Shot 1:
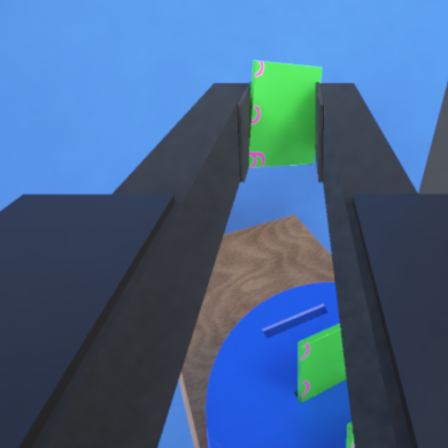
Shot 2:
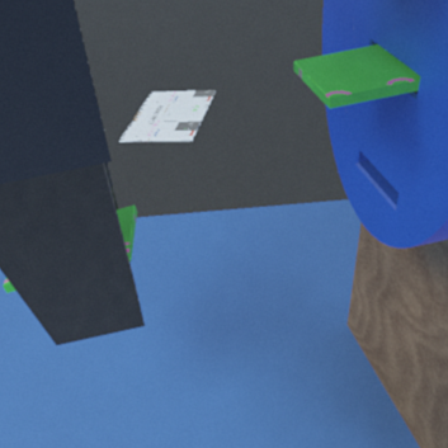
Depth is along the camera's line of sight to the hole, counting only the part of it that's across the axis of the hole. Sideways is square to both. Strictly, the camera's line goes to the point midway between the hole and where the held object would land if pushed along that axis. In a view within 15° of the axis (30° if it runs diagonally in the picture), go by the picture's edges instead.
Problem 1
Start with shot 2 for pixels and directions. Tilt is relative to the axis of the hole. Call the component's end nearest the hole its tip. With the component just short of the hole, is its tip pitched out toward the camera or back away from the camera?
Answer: Out toward the camera
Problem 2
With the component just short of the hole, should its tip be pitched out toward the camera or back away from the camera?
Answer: Back away from the camera
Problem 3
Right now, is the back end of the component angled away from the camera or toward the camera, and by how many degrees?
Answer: Away from the camera, 13 degrees
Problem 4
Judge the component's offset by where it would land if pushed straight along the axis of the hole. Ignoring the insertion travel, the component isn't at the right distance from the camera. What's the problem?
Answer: It's too close to the camera.
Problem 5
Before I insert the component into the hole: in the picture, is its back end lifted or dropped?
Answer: Dropped
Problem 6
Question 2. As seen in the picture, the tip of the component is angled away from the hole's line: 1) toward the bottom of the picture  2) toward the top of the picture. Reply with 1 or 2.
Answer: 2
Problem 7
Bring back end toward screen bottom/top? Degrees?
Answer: Toward screen top, 3°
